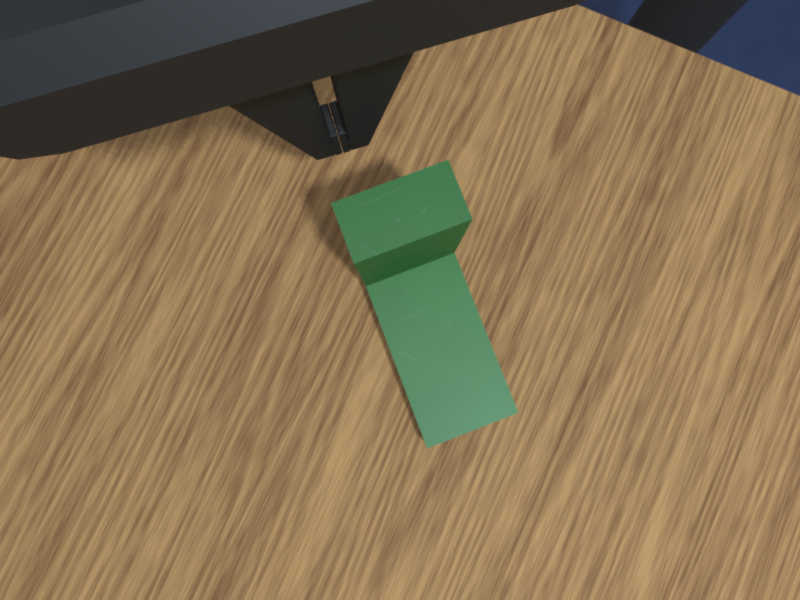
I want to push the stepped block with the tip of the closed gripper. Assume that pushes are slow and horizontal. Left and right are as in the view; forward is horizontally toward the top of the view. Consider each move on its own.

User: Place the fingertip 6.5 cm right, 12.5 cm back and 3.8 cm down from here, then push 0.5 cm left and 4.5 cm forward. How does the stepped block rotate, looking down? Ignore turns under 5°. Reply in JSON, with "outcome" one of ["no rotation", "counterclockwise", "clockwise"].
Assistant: {"outcome": "counterclockwise"}

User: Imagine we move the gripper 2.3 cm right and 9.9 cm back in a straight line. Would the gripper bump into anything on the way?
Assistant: Yes

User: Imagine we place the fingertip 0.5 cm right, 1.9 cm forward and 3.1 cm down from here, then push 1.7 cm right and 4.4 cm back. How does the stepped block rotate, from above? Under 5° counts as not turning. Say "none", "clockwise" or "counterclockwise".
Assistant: none

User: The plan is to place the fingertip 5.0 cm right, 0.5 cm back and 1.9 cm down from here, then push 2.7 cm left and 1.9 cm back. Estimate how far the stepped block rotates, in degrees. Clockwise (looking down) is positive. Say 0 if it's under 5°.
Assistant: -33

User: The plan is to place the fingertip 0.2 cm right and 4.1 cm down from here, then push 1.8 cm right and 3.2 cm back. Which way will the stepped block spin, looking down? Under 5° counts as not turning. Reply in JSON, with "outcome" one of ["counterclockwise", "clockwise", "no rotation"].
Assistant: {"outcome": "no rotation"}

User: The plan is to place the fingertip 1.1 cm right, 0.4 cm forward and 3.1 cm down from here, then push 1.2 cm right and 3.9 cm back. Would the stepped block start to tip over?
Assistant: No.

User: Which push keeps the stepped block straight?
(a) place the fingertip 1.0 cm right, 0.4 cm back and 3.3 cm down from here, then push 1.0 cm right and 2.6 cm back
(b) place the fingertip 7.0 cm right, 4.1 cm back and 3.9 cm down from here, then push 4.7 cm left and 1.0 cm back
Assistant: (a)

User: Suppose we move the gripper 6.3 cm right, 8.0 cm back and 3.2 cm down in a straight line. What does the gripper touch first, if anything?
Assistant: The stepped block

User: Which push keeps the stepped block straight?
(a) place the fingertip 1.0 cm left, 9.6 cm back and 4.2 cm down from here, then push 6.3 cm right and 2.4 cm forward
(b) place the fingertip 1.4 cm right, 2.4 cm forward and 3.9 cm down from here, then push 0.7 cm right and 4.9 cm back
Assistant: (b)

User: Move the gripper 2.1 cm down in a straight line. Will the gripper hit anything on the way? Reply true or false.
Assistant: false

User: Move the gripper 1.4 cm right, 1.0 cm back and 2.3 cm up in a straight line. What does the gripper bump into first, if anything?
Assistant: Nothing
